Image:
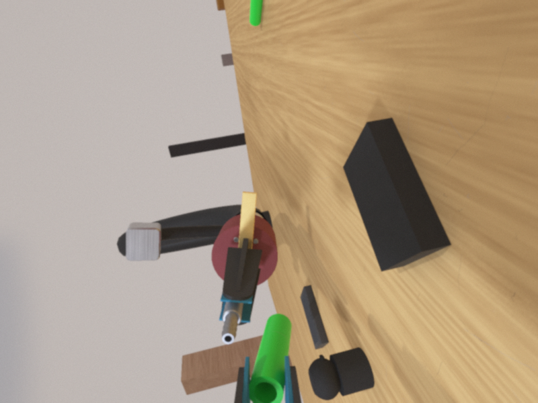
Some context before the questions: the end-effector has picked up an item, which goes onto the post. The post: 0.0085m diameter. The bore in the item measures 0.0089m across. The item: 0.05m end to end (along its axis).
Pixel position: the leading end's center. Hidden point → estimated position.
(279, 325)
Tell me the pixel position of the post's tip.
(228, 338)
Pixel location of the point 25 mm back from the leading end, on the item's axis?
(273, 353)
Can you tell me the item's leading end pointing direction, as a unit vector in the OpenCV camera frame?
[0.13, -0.14, 0.98]
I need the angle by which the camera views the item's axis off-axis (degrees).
30
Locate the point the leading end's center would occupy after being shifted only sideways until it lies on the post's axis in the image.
(227, 343)
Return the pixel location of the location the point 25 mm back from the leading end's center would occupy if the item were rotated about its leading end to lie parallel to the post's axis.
(281, 357)
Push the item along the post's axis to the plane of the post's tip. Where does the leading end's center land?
(278, 321)
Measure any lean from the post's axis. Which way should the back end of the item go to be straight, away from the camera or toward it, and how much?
Away from the camera, 4 degrees.
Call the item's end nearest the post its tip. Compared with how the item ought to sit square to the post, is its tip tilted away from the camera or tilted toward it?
Away from the camera
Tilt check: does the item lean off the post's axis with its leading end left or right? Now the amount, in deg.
9° right
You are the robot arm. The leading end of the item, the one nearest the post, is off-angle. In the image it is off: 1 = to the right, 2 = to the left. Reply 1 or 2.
1
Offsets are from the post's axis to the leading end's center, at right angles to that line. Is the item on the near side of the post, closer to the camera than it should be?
Yes
